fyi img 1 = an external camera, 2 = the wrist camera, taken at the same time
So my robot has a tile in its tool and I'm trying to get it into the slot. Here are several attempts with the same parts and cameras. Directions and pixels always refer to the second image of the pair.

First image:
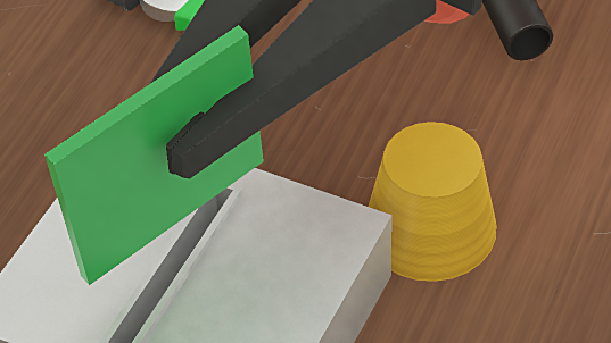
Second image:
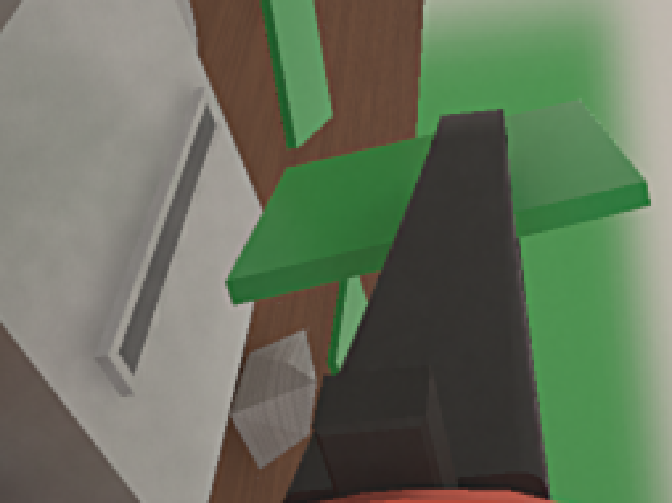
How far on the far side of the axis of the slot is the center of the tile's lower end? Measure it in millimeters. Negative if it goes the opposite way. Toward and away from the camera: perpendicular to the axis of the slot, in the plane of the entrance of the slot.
-2.7
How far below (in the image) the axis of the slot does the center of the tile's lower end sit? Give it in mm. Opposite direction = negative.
2.5
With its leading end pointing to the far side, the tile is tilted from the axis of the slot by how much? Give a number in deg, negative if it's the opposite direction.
-4.2
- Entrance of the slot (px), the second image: (174,221)
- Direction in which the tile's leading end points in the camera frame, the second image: [-0.97, 0.23, -0.03]

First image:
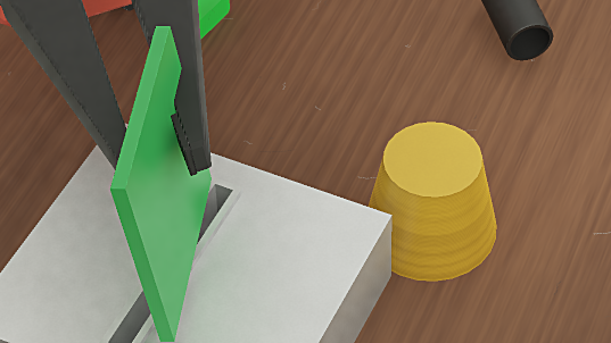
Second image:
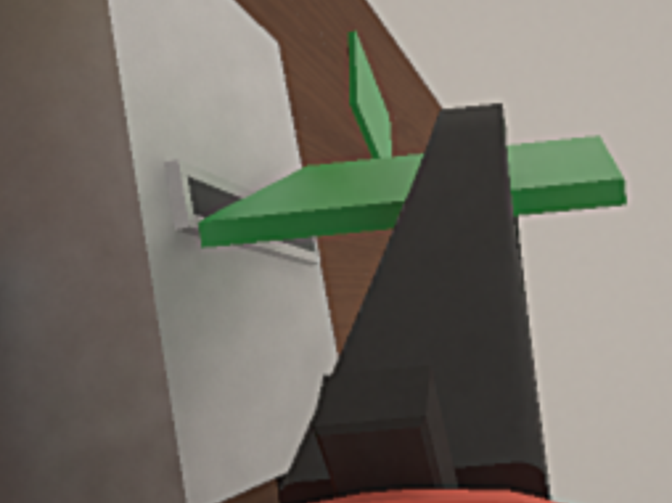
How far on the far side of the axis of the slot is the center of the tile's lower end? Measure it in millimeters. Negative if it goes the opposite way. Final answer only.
-2.1
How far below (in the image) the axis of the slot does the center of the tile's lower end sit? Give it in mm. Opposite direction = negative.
-4.1
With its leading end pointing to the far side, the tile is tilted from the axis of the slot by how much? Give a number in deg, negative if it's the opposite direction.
1.1
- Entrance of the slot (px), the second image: (263,221)
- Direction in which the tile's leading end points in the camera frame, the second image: [-0.99, 0.10, 0.05]

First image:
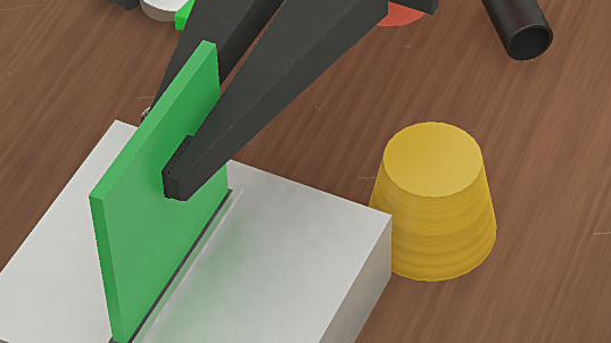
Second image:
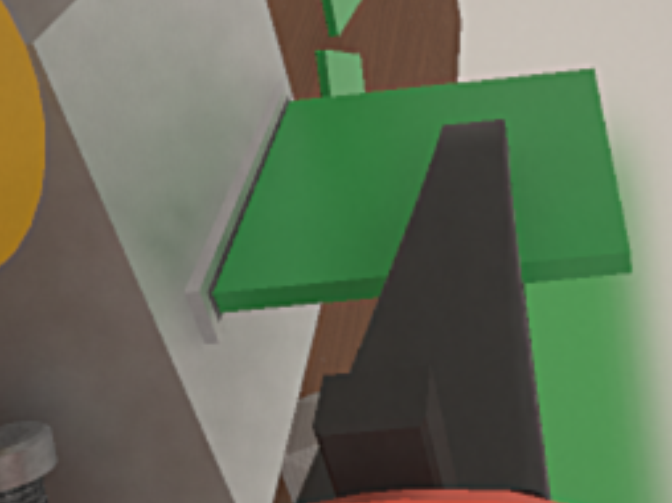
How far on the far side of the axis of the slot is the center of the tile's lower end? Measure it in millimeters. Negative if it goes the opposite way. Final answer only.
0.0
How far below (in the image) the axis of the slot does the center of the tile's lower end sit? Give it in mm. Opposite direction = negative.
0.0
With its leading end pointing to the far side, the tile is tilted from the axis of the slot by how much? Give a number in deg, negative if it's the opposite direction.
0.0
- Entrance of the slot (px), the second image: (258,191)
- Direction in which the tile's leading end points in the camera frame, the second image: [-0.99, 0.10, 0.05]
